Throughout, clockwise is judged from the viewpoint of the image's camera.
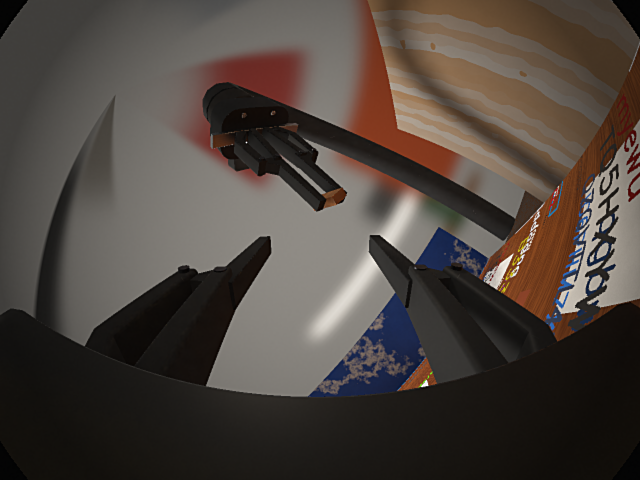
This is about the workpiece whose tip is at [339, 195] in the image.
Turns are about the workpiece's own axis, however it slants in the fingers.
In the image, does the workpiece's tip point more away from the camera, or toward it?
Toward
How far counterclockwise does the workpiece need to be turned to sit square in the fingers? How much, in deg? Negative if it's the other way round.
-16
